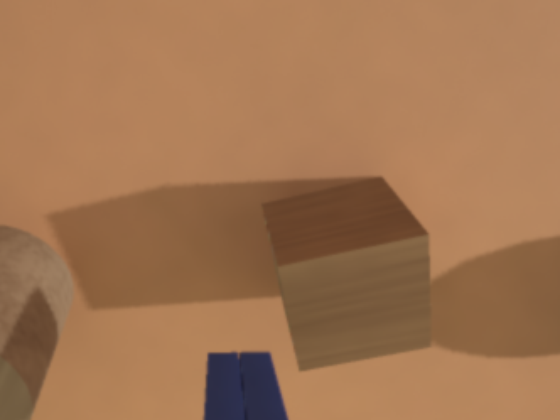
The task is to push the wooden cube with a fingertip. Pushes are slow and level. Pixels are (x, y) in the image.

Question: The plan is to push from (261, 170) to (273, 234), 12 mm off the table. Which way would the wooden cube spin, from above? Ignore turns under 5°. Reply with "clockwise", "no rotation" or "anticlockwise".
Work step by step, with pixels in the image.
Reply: In the image, it goes mostly down.
The center of mass is at (341, 271). Projected to the push's height, it's at (335, 257).
The push's line passes left of the center of mass.
Pushing down, left of the center of mass, turns it counterclockwise.
Answer: anticlockwise
